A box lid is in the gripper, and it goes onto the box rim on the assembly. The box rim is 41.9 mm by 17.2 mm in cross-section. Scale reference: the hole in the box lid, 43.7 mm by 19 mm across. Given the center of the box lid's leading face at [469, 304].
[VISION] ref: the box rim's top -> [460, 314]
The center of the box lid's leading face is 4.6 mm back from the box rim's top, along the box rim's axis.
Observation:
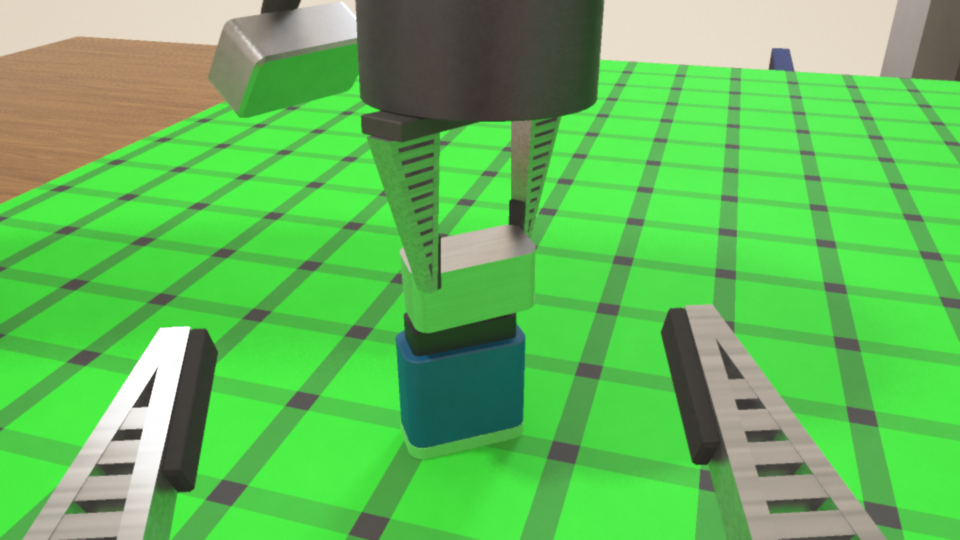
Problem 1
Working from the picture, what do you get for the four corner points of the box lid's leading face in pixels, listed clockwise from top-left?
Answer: [401, 302], [516, 276], [539, 307], [418, 336]
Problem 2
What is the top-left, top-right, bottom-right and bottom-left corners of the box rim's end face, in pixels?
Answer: [402, 312], [503, 294], [518, 315], [413, 335]
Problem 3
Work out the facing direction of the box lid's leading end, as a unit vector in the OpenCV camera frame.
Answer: [0.02, 0.84, 0.54]
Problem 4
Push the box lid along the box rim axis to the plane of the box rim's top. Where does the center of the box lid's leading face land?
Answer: [470, 315]
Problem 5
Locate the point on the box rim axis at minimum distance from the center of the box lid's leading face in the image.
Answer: [459, 303]
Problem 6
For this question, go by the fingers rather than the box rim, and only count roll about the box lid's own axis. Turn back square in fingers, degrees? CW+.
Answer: -31°
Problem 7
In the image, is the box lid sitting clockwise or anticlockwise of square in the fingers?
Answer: clockwise
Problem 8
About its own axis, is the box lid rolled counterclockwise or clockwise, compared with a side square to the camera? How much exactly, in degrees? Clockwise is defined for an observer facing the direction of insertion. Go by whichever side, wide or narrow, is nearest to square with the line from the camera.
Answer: Counterclockwise, 18 degrees
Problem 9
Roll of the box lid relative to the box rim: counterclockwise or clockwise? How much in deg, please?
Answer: Counterclockwise, 1 degree
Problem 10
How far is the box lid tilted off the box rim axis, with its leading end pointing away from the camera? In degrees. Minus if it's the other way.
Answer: 5
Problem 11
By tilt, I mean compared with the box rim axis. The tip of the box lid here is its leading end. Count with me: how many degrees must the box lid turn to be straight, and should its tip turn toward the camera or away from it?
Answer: 5 degrees, toward the camera.
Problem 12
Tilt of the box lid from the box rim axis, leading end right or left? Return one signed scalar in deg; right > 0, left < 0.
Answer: 1
